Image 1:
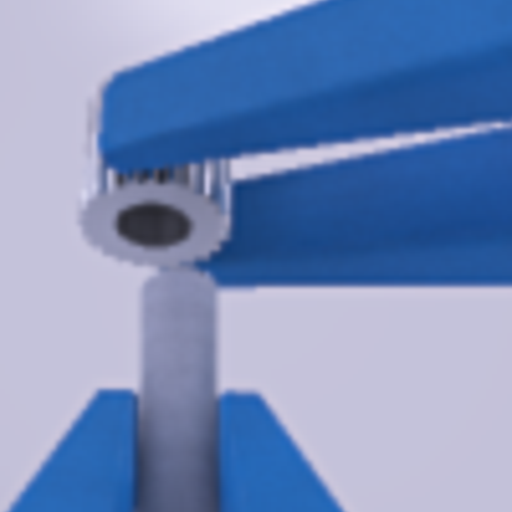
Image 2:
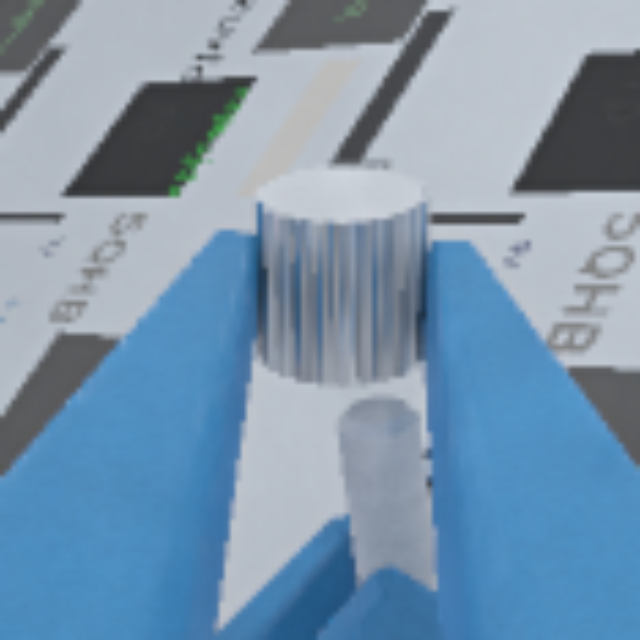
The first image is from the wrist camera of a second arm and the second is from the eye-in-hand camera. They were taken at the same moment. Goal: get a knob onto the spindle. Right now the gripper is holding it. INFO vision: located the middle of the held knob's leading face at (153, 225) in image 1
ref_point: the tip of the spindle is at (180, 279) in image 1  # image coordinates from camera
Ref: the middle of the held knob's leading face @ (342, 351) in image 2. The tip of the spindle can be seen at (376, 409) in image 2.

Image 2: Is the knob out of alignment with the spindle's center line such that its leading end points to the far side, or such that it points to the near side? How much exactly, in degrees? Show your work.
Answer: If it were straight, the knob would be seen about 67° from end-on
It's seen about 66° from end-on
Its tail end leans 67 - 66 = 1° to the near side, so its leading end points to the far side
Final answer: 1° to the far side
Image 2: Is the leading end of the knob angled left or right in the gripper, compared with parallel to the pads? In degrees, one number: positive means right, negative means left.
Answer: 3
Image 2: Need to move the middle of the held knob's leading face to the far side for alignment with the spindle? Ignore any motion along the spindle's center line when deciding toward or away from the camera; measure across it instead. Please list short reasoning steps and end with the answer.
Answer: Image 2: leading end at (342, 351), spindle at (376, 409)
Image 1: leading end at (153, 225), spindle at (180, 279)
Let g be the gap along the axis, d the offset away from image 2's camera, and s the offset to the right in image 2
s ≈ -2.7 mm
In image 2 it looks 6.3 mm out along the axis: 0.9 g + 0.43 d = 6.3
In image 1 it looks -3.1 mm across the axis (right is positive): -0.96 d + 0.26 s = -3.1
Solving: g = 5.8 mm, d = 2.5 mm
Final answer: No
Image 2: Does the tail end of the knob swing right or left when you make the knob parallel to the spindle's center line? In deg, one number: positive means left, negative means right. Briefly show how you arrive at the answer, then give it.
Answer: Leading end at (342, 351)
10 mm back along its center line: (341, 260)
If it were straight, that would be at (330, 261)
The difference has a component of 10.7 px right
At about 9.95 px/mm, that's 10.7 / 9.95 = 1.1 mm
Its tail end leans asin(1.1 / 10) = 6° that way, so its leading end points left
Final answer: 6
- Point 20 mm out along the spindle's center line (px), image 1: (182, 131)
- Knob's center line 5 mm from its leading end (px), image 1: (156, 190)
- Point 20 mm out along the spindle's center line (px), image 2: (354, 227)
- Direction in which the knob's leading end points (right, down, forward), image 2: [0.00, 0.95, 0.31]
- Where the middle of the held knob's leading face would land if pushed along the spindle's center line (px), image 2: (349, 402)
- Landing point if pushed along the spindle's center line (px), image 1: (152, 270)
